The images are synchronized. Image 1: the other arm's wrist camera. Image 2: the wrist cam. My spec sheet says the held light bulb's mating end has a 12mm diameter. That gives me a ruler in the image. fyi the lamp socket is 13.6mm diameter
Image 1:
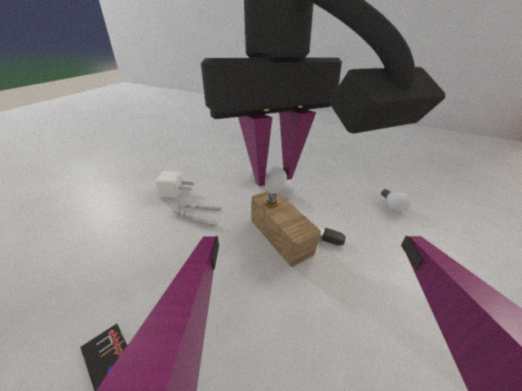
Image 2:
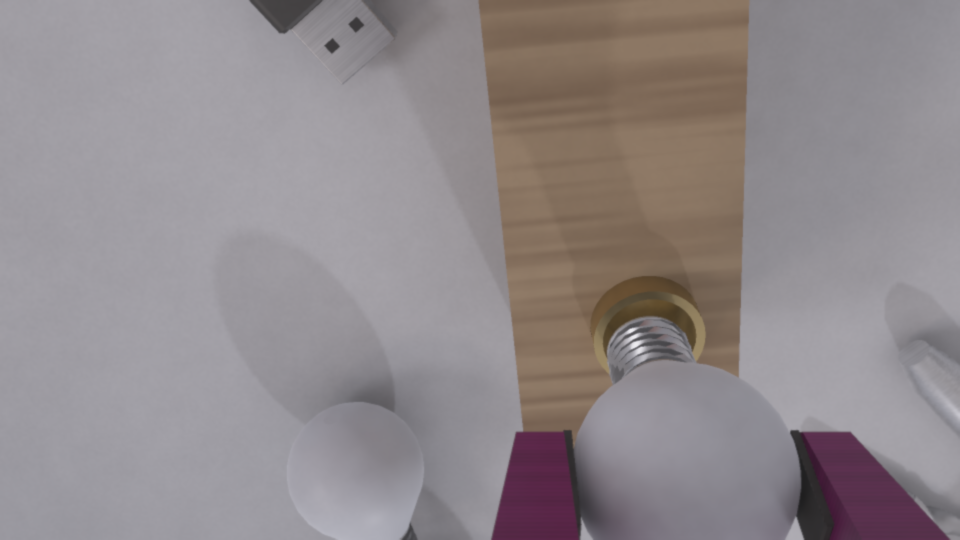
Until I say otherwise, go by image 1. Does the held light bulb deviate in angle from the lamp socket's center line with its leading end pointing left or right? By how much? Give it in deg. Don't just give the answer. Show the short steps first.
Leading end at (272, 198)
30 mm back along its center line: (274, 176)
If it were straight, that would be at (274, 176)
The difference has a component of 0.0 px left
At about 0.95 px/mm, that's 0.0 / 0.95 = 0.0 mm
Its rear end leans asin(0.0 / 30) = 0° that way
Answer: 0°

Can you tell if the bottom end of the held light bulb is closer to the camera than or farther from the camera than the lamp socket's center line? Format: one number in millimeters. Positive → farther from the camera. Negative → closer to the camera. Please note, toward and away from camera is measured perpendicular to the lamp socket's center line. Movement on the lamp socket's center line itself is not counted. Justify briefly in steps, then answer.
Image 1: leading end at (272, 198), lamp socket at (271, 200)
Image 2: leading end at (646, 349), lamp socket at (649, 339)
Let g be the gap along the axis, d the offset away from image 1's camera, and s the offset to the right in image 1
s ≈ 0.3 mm
In image 1 it looks 1.9 mm out along the axis: 0.79 g + 0.61 d = 1.9
In image 2 it looks -0.7 mm across the axis (right is positive): -0.77 d - 0.63 s = -0.7
Solving: g = 1.9 mm, d = 0.7 mm
Answer: 0.7

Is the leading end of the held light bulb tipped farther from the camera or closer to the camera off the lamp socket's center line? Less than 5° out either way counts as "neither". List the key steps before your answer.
Leading end at (272, 198)
30 mm back along its center line: (274, 176)
If it were straight, that would be at (274, 176)
The difference has a component of 0.1 px closer to the camera
At about 0.5 px/mm, that's 0.1 / 0.5 = 0.2 mm
Its rear end leans asin(0.2 / 30) = 0° that way
Answer: neither
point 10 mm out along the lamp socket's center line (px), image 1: (272, 193)
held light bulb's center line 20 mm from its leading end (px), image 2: (671, 435)
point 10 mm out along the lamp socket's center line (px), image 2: (660, 379)
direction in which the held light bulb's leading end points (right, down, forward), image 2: [0.00, -0.46, 0.89]
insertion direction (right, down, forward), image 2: [0.00, -0.47, 0.88]
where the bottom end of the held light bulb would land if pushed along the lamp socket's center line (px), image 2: (644, 342)
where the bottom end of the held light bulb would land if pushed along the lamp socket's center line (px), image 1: (272, 200)

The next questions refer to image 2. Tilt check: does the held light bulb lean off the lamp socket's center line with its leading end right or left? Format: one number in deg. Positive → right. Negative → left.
0

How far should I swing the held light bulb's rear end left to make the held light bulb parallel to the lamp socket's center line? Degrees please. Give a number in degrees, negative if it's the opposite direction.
0
